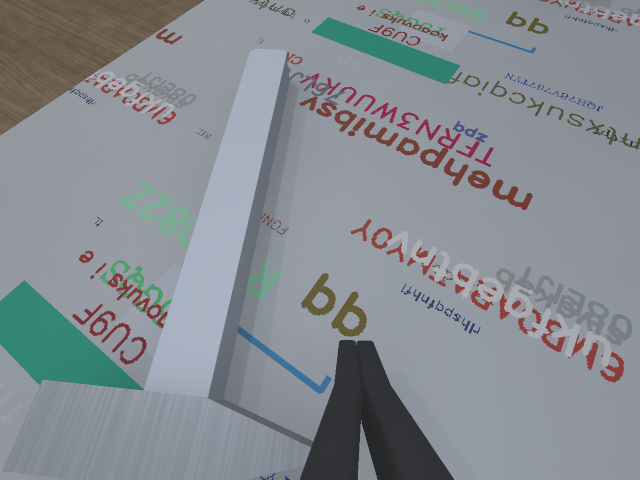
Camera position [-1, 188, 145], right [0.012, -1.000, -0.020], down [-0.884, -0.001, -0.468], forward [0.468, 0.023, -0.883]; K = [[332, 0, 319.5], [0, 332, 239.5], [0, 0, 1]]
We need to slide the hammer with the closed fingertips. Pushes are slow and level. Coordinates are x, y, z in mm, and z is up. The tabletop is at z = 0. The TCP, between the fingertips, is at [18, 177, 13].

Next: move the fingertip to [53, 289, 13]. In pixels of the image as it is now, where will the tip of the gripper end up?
[96, 271]

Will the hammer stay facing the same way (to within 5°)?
No.

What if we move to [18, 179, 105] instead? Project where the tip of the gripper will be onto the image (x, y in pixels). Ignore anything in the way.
[394, 253]

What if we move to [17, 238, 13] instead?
[197, 359]
